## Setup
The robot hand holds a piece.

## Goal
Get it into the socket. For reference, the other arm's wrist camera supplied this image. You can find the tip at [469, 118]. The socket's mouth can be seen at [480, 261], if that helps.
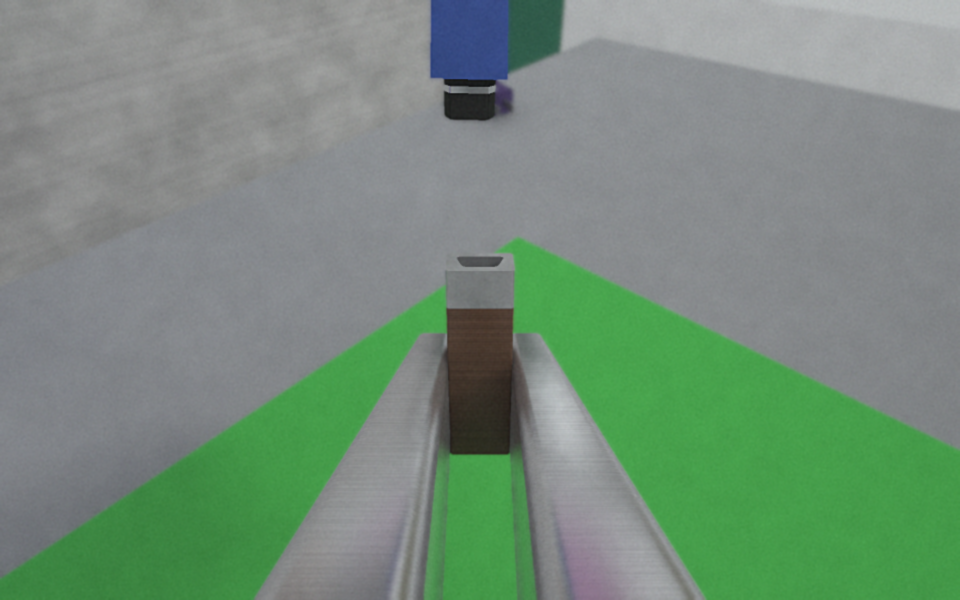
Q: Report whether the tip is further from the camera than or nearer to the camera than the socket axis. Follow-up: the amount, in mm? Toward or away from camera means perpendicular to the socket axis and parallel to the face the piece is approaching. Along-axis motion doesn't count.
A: 0.4 mm nearer

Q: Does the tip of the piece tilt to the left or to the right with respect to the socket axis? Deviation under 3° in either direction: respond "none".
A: none
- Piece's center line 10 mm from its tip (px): [469, 38]
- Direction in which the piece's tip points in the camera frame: [-0.02, 0.90, 0.44]
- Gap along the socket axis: 21.4 mm
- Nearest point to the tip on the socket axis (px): [480, 118]
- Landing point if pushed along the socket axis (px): [470, 262]
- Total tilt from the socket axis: 1°
